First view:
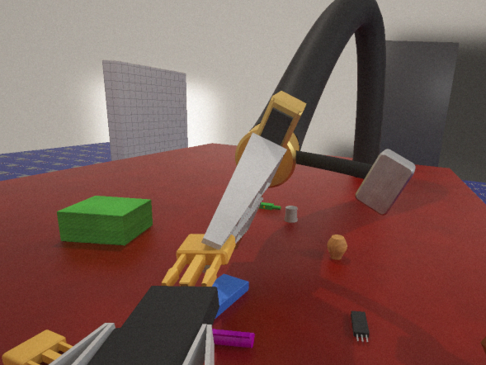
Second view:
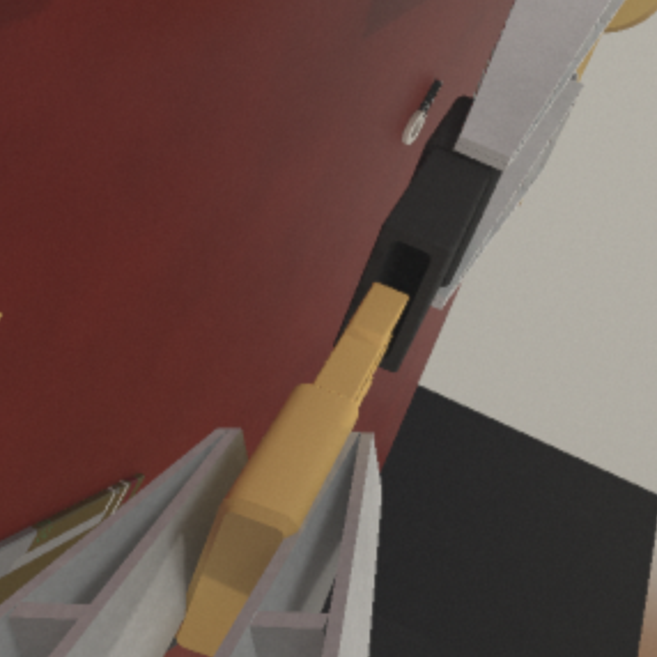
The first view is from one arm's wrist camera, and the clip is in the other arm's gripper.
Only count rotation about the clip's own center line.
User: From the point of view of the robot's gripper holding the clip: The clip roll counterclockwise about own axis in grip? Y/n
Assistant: no
